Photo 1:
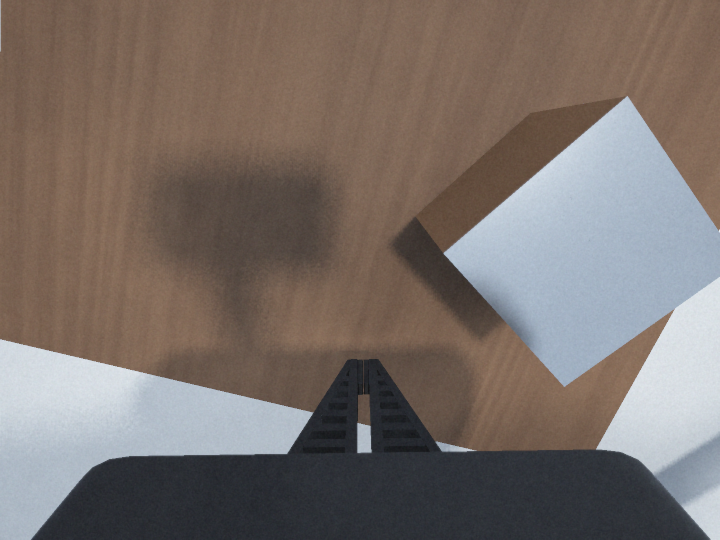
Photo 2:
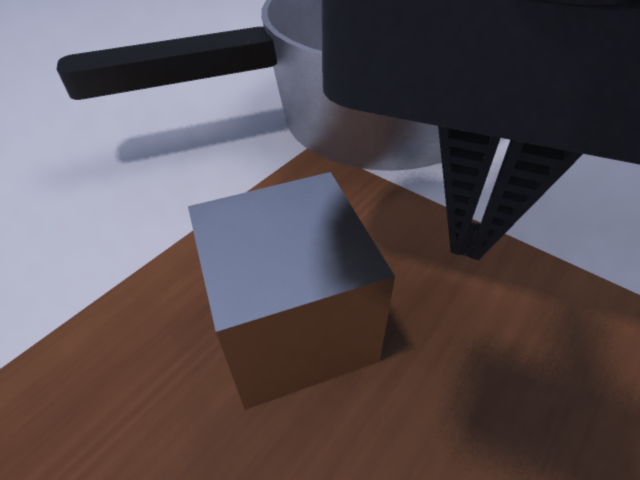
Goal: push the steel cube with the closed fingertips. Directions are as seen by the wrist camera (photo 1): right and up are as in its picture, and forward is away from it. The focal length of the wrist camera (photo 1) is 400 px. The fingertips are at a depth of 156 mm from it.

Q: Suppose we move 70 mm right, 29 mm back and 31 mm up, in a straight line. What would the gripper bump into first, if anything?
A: The steel cube

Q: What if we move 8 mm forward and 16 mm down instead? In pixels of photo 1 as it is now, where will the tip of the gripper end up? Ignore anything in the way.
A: (362, 400)

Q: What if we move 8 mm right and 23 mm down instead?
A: (384, 424)

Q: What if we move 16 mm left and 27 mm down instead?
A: (323, 435)
